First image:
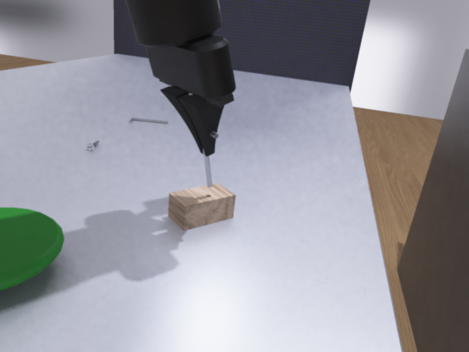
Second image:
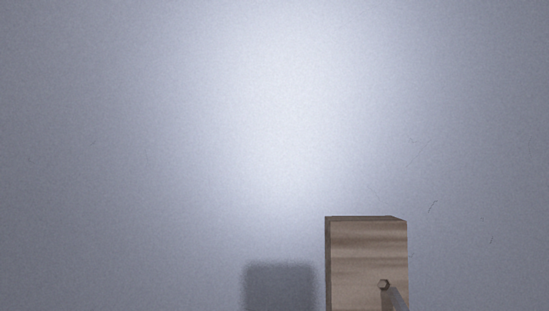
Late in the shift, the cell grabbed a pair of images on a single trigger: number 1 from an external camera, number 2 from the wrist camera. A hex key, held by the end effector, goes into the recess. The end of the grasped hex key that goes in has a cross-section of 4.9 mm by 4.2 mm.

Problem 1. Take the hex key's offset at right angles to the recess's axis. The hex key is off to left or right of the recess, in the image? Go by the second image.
Right

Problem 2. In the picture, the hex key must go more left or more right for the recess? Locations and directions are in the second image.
More left

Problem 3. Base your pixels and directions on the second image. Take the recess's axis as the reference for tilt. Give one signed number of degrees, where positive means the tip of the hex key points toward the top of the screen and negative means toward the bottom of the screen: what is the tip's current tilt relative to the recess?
14

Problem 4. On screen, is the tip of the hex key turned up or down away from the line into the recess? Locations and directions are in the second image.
up
